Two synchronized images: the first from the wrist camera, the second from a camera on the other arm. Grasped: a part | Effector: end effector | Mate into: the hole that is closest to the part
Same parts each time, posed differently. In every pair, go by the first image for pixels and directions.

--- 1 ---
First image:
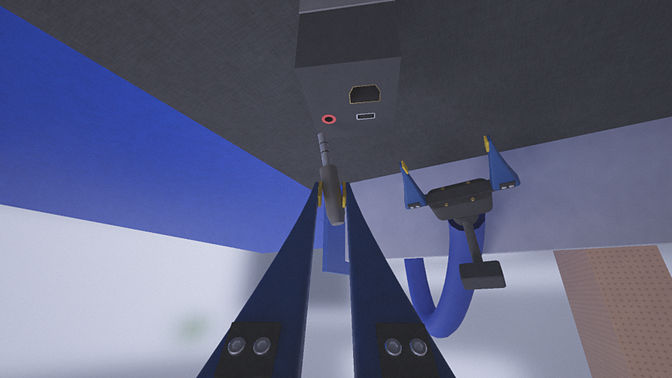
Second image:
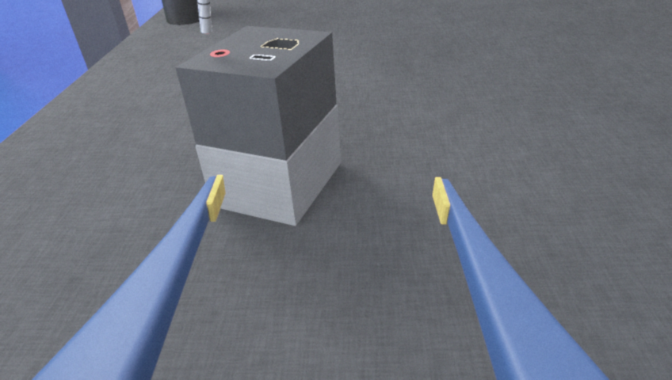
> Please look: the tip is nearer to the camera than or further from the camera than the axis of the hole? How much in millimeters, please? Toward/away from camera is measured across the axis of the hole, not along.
2.2 mm further

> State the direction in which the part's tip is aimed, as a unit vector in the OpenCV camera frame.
[-0.17, -0.91, 0.37]

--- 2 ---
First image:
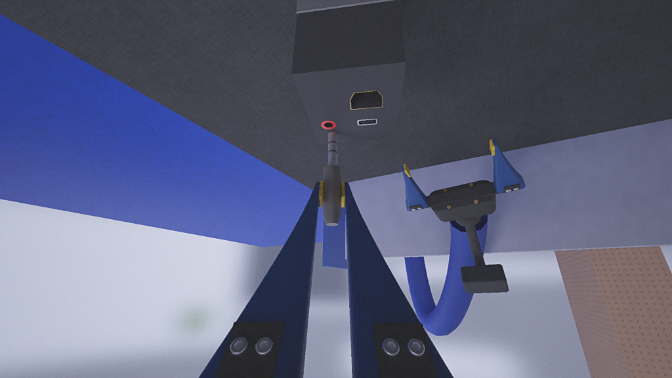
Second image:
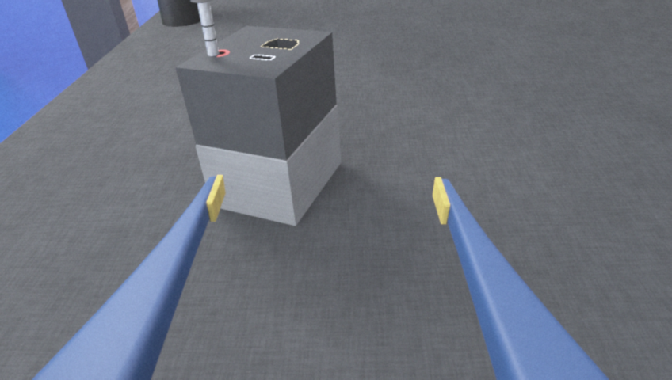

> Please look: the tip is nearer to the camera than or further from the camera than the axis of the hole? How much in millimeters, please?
7.9 mm further

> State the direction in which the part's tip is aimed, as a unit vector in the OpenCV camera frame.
[0.00, -0.93, 0.37]

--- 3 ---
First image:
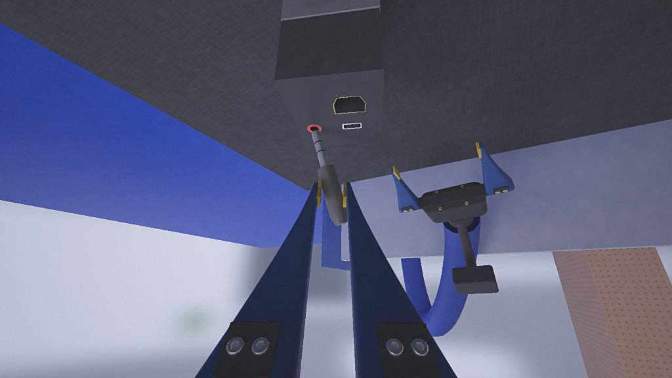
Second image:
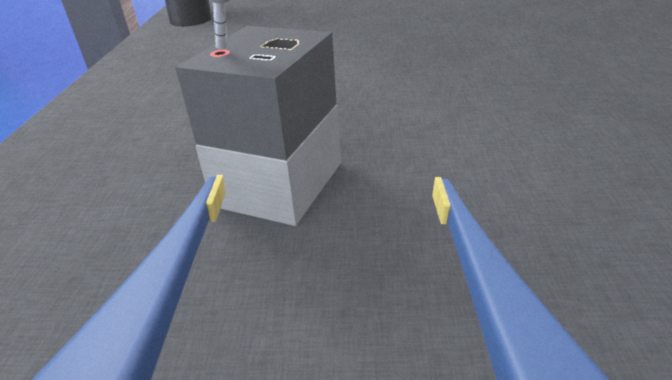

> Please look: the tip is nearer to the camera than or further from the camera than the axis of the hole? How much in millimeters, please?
1.1 mm nearer

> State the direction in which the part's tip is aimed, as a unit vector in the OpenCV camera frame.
[-0.27, -0.93, 0.26]

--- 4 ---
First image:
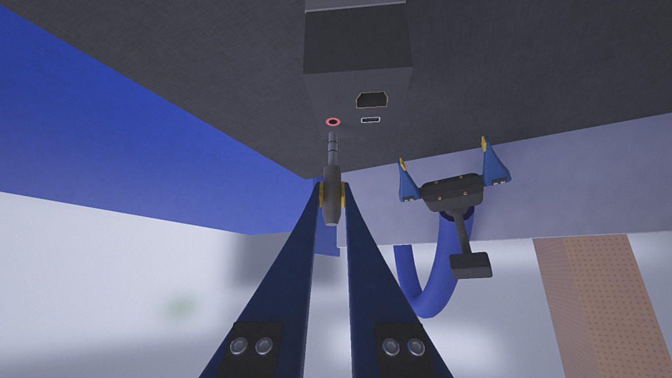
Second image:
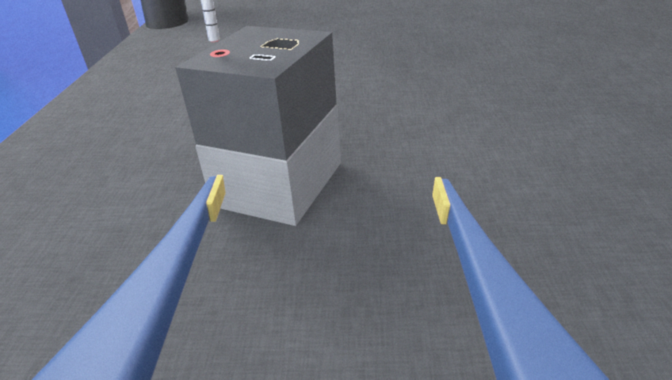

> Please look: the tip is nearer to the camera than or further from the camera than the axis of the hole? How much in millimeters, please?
2.3 mm further

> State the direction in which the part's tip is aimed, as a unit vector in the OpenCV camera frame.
[0.01, -0.93, 0.36]

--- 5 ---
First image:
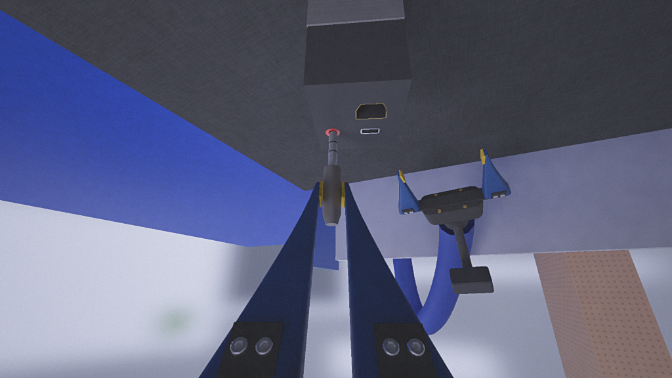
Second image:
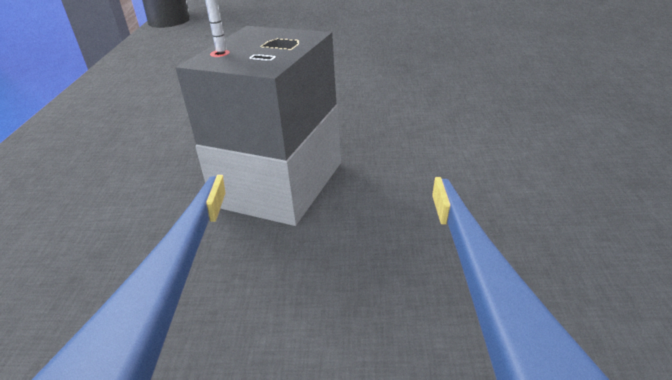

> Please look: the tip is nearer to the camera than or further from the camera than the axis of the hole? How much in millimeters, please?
1.3 mm nearer

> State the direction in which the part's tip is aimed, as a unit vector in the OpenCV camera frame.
[0.01, -0.93, 0.36]

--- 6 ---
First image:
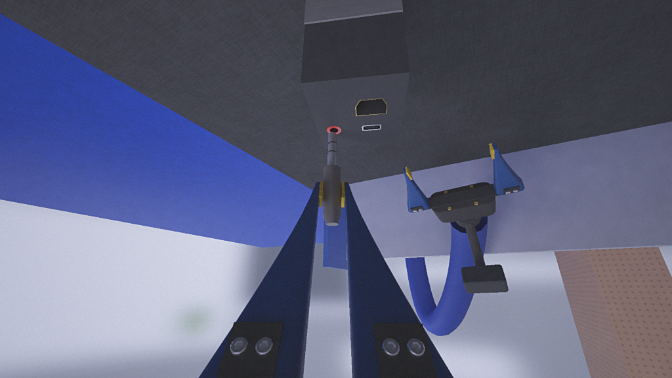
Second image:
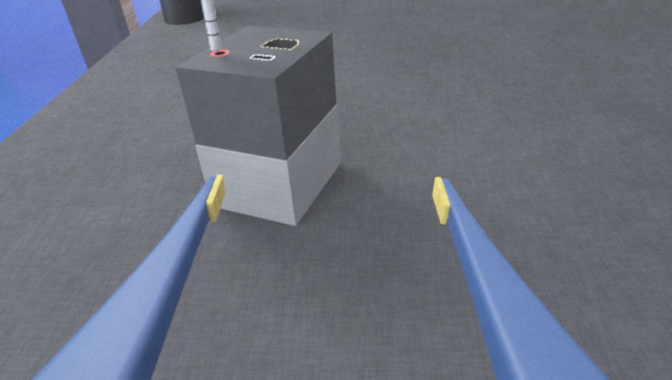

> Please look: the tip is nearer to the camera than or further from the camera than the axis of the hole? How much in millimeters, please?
1.1 mm further

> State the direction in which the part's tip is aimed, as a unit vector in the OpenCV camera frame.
[0.00, -0.92, 0.38]
